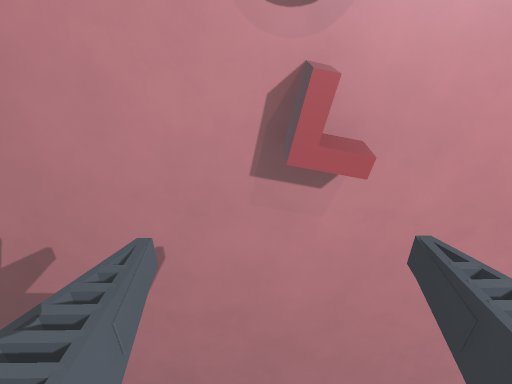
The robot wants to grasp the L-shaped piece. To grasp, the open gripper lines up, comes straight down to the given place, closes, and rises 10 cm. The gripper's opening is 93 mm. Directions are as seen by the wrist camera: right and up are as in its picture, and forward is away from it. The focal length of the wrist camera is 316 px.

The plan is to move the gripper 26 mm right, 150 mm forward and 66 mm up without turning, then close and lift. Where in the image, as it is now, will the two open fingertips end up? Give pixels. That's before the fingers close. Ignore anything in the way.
(243, 139) and (353, 138)

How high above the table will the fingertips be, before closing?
6 mm

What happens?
A finger hits the L-shaped piece on the way in.

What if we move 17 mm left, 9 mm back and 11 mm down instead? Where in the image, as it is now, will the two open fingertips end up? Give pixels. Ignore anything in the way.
(96, 290) and (374, 287)

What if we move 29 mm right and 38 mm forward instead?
(239, 237) and (431, 235)

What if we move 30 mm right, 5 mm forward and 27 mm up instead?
(239, 178) and (484, 176)

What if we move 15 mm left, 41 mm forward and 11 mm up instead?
(151, 213) and (339, 212)

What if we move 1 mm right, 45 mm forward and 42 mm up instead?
(185, 151) and (369, 149)

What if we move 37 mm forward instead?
(180, 237) and (373, 235)

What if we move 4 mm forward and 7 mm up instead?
(159, 232) and (404, 230)
